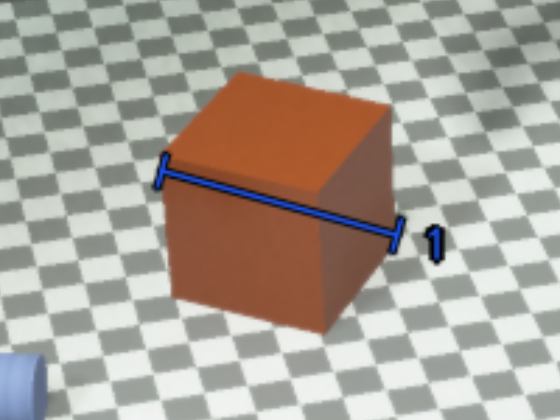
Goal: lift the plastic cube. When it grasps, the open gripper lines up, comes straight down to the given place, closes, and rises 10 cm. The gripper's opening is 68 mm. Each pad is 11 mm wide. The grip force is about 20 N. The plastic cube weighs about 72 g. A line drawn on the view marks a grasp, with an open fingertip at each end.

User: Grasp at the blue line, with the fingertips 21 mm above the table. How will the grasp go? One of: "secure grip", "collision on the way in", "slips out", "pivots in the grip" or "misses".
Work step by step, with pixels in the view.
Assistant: Open fingertips: [161, 171] and [396, 235]
Way in: clear.
The fingers overlap it by 22 mm from their tips.
Width at the pads: 42 mm
Once gripped, the pads press on it head-on.
Weight: about 72 g
Center of mass: [280, 201], 0 mm horizontally from the middle of where it's gripped
The pads can hold that.
Answer: secure grip
